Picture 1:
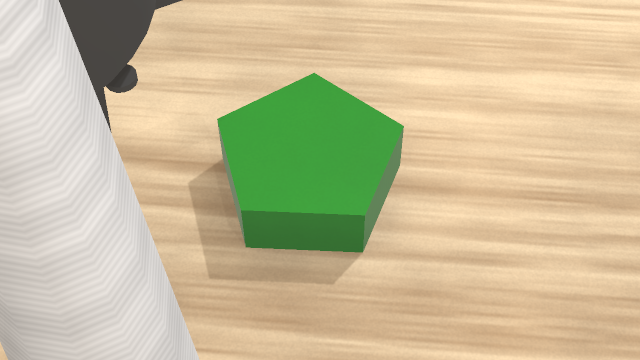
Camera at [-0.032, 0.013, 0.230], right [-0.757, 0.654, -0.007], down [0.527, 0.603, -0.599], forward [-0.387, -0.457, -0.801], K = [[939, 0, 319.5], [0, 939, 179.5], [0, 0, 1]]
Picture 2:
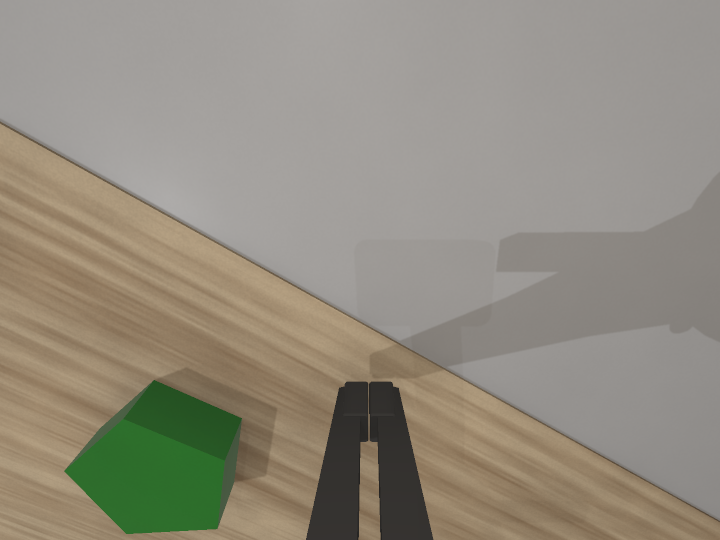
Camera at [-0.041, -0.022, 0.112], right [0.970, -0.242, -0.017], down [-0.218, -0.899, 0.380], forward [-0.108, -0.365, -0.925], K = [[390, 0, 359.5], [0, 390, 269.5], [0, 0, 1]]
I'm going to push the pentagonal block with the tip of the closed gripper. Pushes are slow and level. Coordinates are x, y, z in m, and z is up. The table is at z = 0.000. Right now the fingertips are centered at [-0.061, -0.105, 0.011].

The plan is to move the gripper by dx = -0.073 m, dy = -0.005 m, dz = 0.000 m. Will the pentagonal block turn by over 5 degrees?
Yes
